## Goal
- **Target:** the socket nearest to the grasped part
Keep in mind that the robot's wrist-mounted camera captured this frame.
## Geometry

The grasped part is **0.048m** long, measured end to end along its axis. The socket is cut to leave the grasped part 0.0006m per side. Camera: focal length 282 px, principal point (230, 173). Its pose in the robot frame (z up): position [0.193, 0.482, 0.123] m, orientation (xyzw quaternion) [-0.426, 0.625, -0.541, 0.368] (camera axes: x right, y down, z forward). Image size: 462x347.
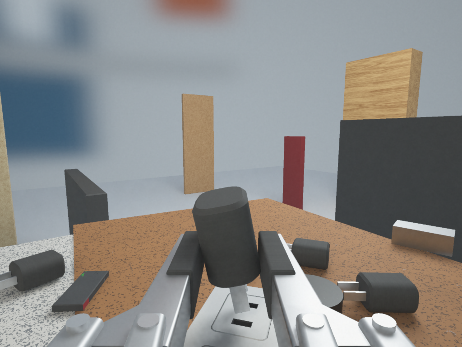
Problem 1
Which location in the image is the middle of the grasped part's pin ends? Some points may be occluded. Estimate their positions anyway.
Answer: (241, 301)
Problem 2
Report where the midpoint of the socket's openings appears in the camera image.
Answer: (245, 313)
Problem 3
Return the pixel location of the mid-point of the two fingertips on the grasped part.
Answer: (231, 248)
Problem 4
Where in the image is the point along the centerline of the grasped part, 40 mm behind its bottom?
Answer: (223, 215)
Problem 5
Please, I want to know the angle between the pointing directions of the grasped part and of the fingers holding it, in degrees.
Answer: 85°
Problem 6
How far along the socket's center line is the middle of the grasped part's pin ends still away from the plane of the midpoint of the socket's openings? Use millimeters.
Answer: 5 mm
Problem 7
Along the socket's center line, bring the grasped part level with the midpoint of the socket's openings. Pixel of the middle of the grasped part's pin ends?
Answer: (241, 312)
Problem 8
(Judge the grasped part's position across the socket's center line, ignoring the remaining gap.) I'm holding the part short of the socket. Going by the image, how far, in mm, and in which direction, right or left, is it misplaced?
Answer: 2 mm, left
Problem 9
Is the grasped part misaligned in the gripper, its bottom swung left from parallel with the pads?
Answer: No
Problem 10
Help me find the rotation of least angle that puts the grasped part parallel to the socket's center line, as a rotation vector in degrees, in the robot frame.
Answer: [12, 0, 0]
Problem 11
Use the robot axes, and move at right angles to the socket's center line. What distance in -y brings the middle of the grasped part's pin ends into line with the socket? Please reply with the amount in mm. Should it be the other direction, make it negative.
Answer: 1
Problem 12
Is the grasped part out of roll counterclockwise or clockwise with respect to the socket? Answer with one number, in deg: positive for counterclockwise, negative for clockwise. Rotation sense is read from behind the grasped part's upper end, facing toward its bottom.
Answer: 16
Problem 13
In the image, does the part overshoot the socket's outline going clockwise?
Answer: No.
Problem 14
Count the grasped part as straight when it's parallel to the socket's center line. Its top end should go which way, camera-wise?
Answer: Away from the camera.
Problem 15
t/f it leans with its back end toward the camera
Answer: true
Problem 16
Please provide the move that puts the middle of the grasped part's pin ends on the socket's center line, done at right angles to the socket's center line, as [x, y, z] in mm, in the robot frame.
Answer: [-1.1, -1.2, 0.0]
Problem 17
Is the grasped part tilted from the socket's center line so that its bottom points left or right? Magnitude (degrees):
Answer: Right, 11°
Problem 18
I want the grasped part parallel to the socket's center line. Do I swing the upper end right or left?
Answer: Right
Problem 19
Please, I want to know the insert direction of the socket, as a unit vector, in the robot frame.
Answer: [0.00, 0.00, -1.00]
